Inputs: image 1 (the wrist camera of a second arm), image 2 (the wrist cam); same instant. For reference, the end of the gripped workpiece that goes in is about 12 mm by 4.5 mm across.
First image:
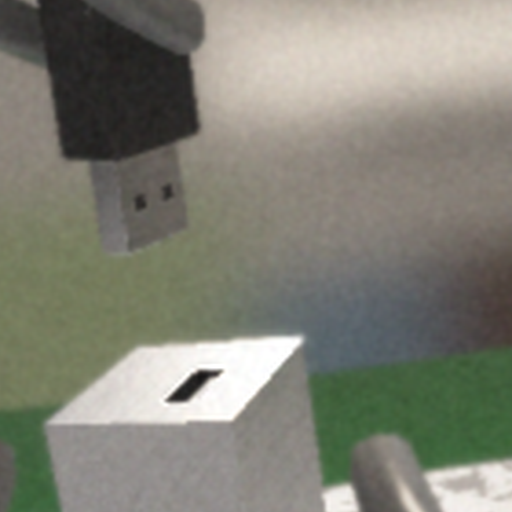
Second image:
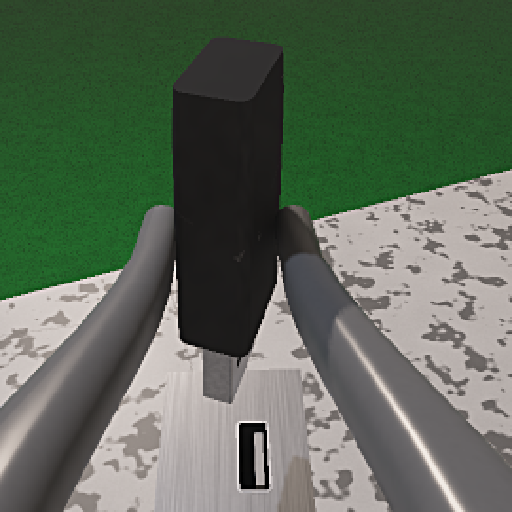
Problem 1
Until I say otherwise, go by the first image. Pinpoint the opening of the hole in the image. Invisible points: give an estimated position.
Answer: (196, 385)
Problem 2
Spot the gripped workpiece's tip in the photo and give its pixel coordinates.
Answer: (146, 241)
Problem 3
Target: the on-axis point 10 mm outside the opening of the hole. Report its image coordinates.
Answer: (183, 310)
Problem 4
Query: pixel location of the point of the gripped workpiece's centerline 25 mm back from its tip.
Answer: (117, 42)
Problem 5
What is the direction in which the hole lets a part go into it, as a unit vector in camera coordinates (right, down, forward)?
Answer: [0.16, 0.97, 0.15]
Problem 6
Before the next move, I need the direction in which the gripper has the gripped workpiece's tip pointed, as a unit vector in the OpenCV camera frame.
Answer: [0.14, 0.97, 0.19]
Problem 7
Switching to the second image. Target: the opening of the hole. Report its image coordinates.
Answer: (253, 455)
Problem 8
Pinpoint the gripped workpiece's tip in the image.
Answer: (229, 369)
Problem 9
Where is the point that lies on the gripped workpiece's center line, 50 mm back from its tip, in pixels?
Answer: (230, 77)
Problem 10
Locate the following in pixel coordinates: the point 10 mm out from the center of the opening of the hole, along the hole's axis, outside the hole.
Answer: (252, 411)
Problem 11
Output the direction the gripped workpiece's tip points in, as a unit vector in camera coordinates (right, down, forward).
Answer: [0.00, 0.90, 0.44]
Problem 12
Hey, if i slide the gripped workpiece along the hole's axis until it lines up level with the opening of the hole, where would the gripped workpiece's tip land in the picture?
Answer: (233, 457)
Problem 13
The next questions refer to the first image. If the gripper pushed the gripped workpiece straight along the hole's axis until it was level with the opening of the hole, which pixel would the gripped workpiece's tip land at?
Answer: (171, 387)
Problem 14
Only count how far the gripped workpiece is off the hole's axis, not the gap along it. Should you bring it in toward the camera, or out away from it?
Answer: In toward the camera
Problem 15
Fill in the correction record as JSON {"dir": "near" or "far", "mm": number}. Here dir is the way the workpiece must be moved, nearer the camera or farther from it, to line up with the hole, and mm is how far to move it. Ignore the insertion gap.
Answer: {"dir": "near", "mm": 1.0}
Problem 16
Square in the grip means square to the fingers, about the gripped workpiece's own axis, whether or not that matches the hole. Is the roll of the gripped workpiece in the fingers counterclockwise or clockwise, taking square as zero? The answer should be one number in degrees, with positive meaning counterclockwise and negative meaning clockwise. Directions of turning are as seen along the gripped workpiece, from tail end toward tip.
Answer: -18
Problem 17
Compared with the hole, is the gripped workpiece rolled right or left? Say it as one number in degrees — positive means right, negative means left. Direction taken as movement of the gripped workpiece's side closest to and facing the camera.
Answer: -18
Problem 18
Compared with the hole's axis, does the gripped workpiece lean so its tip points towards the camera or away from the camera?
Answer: away
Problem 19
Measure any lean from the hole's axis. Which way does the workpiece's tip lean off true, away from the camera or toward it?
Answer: Away
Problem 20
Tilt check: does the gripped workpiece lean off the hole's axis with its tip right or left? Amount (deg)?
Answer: left, 1 degree
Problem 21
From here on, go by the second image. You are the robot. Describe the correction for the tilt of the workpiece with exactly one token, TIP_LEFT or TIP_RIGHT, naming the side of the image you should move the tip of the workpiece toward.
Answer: TIP_RIGHT
